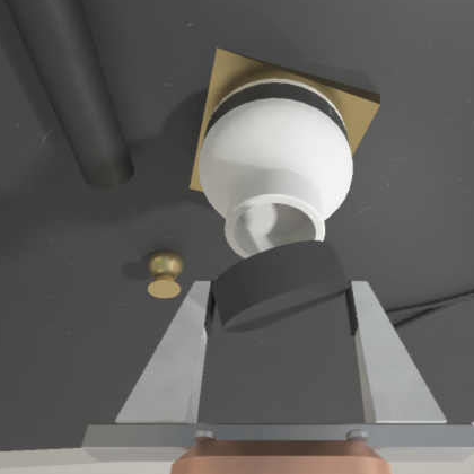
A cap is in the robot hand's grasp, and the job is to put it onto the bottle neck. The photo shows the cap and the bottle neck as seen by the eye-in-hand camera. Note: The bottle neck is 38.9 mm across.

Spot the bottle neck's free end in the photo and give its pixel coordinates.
(274, 234)
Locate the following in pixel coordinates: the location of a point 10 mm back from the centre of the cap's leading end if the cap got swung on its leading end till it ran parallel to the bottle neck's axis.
(274, 294)
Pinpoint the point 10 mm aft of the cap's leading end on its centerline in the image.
(284, 298)
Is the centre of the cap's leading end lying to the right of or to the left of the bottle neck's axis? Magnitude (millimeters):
0.1 mm right
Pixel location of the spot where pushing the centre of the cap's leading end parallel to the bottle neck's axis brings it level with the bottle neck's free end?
(275, 225)
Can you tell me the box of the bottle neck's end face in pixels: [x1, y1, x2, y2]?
[226, 197, 323, 266]
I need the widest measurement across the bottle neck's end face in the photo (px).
96
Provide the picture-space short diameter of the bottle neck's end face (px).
68
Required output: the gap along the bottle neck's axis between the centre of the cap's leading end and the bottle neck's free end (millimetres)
22.3
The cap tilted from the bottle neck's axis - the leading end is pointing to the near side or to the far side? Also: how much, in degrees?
21° to the near side
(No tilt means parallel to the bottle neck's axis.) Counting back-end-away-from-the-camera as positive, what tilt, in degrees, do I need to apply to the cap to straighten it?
-21 degrees
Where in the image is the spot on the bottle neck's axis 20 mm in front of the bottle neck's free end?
(274, 275)
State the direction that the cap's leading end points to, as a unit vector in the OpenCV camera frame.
[-0.32, -0.89, 0.33]
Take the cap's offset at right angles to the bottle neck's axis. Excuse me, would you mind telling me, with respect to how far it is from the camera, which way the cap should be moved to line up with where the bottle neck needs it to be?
Farther from the camera
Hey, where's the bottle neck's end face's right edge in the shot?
(322, 235)
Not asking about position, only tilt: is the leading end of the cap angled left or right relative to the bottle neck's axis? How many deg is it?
19° left
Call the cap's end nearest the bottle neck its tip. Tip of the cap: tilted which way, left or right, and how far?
19° to the left
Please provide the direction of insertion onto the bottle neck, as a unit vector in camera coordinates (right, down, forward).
[0.00, -0.74, 0.67]
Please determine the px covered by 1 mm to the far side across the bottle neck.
1.8
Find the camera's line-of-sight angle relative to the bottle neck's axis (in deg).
45
